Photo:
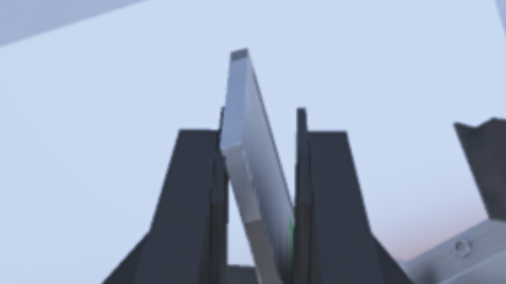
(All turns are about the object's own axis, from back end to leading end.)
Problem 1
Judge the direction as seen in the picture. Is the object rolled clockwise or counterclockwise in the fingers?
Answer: Counterclockwise
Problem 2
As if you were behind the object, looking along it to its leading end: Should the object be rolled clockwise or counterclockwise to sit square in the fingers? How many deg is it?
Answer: Clockwise, 16.6 degrees
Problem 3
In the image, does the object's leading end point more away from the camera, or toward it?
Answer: Away
